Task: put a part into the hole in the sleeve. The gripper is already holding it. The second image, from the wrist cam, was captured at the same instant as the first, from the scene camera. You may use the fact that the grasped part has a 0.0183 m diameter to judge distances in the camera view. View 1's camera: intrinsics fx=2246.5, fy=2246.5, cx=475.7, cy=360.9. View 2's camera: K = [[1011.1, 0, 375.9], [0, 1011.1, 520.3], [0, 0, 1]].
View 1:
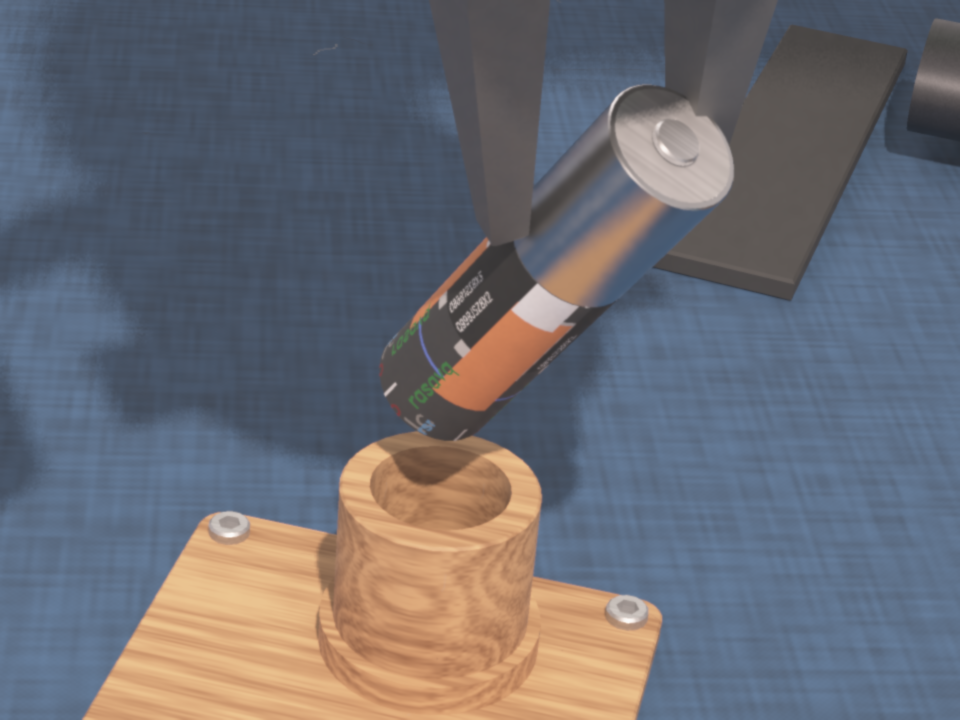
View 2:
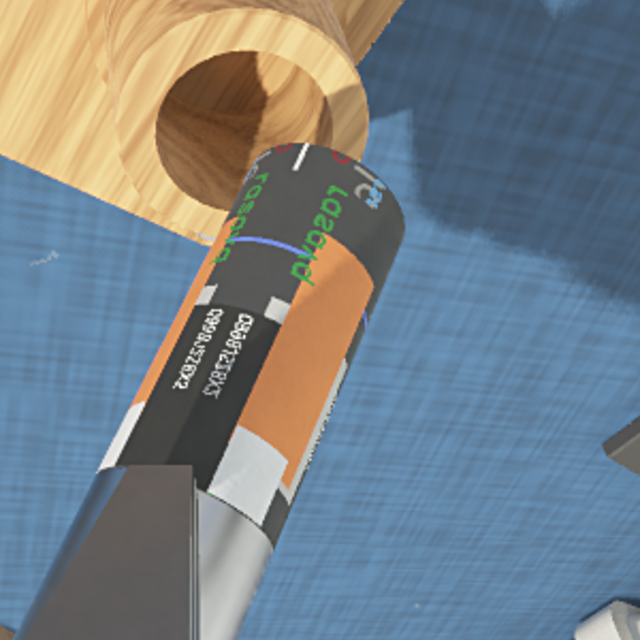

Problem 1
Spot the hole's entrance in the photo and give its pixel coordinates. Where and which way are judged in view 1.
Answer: (440, 487)

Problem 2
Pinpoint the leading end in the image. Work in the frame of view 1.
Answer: (435, 385)

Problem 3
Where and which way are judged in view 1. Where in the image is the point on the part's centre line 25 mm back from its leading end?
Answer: (517, 302)

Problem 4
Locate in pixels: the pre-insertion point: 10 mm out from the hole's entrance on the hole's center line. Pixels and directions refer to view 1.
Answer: (445, 430)

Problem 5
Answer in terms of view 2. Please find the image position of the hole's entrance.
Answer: (245, 136)

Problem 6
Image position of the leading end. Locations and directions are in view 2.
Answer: (328, 204)

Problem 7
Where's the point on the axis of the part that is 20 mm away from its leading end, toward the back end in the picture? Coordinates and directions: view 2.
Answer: (261, 349)

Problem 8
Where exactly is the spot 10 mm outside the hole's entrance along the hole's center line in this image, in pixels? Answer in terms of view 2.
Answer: (258, 188)

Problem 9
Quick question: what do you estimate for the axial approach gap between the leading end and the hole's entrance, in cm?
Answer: 1.28 cm

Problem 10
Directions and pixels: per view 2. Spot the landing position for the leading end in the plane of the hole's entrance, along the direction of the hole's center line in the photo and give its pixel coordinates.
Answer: (308, 138)

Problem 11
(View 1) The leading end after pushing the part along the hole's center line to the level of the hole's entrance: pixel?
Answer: (429, 457)

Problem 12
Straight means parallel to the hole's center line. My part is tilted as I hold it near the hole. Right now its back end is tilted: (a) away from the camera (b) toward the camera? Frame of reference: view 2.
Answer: a

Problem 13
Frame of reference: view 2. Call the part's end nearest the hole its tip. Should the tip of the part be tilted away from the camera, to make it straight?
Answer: Yes

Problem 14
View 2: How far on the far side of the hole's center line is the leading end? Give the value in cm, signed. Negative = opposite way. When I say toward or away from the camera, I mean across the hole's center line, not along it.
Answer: 0.24

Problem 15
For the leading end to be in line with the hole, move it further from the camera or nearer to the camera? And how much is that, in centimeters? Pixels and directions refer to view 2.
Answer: Nearer, 0.24 cm

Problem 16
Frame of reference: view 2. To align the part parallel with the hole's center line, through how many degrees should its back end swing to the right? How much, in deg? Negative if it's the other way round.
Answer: 33

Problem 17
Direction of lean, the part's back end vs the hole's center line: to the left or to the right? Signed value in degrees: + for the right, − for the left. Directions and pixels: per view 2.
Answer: -33

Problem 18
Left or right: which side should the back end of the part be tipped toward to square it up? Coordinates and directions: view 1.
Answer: Left

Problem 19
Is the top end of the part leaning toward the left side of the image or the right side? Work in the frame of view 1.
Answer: Right side

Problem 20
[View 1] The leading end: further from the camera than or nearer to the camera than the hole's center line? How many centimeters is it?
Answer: Further, 0.71 cm

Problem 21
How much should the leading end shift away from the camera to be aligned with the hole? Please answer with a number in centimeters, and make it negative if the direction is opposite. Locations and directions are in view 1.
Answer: -0.71
